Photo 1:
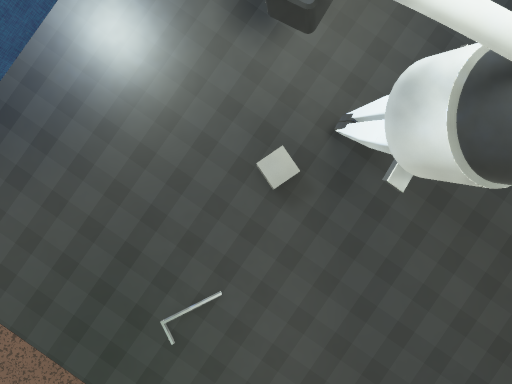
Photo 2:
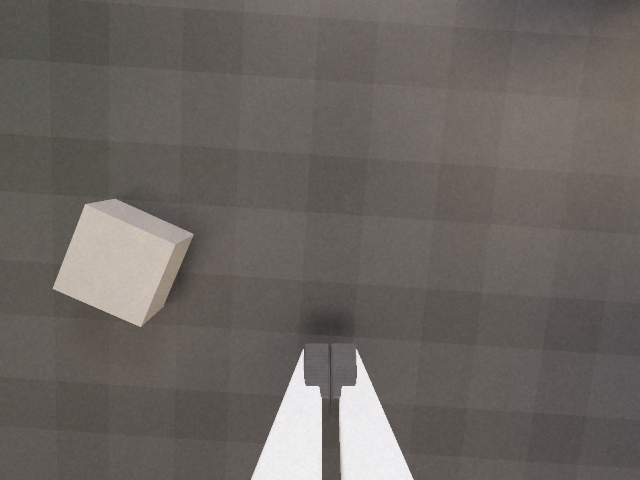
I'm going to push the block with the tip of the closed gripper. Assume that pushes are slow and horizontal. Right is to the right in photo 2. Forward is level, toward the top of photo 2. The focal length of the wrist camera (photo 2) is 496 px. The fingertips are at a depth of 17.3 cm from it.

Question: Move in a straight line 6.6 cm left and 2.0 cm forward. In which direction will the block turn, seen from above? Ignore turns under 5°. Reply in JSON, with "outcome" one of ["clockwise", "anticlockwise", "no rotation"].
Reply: {"outcome": "clockwise"}

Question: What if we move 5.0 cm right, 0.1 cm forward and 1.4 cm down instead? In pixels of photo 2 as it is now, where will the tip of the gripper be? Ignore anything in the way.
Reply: (462, 336)
